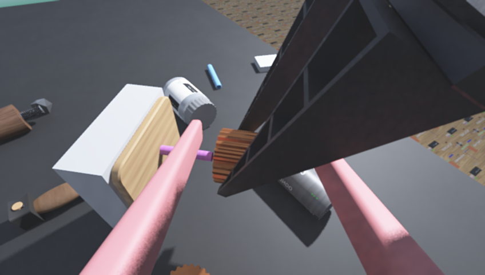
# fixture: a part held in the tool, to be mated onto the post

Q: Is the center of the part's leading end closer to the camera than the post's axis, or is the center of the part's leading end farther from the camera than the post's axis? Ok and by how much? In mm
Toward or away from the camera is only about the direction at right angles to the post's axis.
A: Unclear from this view: probably between 14.0 mm closer and 0.0 mm. I'd look again from closer, or from another side.

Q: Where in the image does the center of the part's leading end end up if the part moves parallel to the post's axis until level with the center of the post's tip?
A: [212, 154]

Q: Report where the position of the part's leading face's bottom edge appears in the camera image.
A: [216, 180]

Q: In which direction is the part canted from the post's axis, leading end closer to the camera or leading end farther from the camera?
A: Farther

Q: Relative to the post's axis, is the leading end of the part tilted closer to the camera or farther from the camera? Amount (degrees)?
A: Farther, 2°

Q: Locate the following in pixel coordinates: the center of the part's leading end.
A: [219, 155]

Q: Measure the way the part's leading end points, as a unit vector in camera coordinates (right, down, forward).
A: [-0.98, -0.13, 0.12]

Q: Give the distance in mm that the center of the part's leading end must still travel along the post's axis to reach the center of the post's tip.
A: 5.2 mm

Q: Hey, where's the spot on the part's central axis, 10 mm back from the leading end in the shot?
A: [234, 157]

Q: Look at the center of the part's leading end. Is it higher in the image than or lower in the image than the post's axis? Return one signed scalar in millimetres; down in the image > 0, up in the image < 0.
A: -1.8
